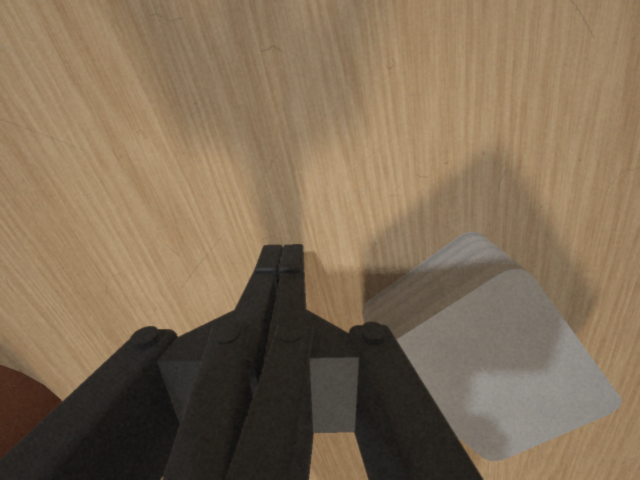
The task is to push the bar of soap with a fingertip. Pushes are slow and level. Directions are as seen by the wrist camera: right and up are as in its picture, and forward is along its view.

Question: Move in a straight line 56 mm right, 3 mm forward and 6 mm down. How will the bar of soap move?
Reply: It slides, and turns clockwise by about 10° (seen from above).

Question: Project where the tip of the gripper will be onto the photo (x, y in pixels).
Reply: (451, 293)

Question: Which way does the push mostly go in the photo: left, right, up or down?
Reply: right

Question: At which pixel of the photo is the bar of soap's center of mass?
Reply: (484, 356)

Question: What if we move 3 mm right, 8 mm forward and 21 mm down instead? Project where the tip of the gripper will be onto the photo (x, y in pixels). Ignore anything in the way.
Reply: (297, 333)
